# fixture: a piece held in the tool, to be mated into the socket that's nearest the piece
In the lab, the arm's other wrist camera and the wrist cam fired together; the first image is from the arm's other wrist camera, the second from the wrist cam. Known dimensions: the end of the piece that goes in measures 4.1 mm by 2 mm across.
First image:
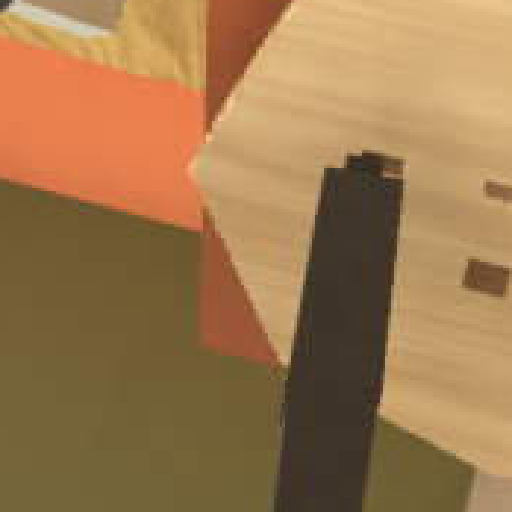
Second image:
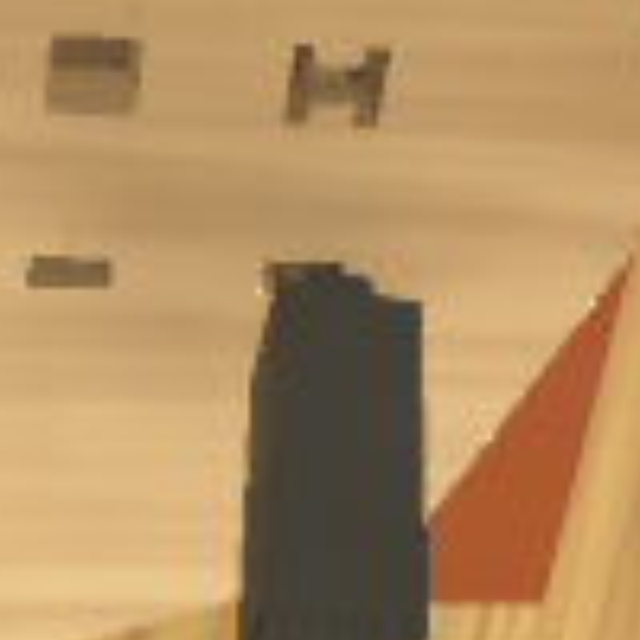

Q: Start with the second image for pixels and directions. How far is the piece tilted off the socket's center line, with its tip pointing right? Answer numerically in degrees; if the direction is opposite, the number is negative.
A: 8.6
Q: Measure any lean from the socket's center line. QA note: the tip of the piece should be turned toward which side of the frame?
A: Left
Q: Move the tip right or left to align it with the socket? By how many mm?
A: left, 1.9 mm
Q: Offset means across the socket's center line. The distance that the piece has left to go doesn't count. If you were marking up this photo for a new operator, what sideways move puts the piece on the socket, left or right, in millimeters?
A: Left, 1.9 mm
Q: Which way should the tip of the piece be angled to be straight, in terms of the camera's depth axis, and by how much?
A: Toward the camera, 3.5°
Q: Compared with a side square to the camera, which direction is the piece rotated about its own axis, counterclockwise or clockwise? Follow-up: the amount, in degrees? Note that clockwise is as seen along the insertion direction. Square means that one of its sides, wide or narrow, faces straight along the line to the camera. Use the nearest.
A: Unclear from this view: somewhere between 19.0° clockwise and 10.0° counterclockwise. A closer look or another angle would help.
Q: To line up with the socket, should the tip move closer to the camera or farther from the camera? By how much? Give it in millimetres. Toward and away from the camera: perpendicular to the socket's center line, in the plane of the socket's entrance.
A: closer, 0.6 mm
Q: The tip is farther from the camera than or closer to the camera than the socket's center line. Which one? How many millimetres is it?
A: farther, 0.6 mm
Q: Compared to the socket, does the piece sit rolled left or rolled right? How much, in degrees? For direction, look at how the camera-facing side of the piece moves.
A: right, 3.9°
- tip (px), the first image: [364, 162]
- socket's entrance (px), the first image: [382, 163]
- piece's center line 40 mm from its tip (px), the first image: [320, 477]
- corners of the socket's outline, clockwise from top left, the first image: [363, 150], [404, 160], [402, 176], [361, 166]
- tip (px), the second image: [336, 284]
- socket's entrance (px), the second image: [302, 279]
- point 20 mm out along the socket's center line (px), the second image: [352, 506]
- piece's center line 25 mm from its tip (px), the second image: [331, 568]
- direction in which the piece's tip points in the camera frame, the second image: [0.03, -0.54, 0.84]
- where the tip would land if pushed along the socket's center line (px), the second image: [335, 279]
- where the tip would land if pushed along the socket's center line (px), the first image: [365, 159]
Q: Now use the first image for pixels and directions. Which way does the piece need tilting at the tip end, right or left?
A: Right
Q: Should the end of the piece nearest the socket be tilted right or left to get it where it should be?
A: right
